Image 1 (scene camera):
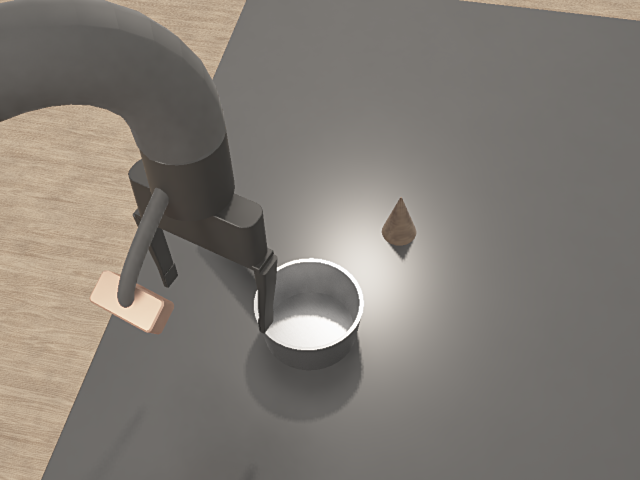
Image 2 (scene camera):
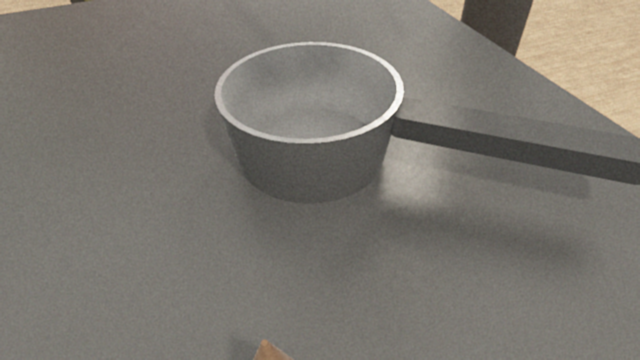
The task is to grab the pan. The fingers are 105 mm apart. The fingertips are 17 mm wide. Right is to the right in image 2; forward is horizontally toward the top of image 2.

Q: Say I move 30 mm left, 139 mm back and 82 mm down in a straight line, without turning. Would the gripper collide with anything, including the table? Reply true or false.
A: true
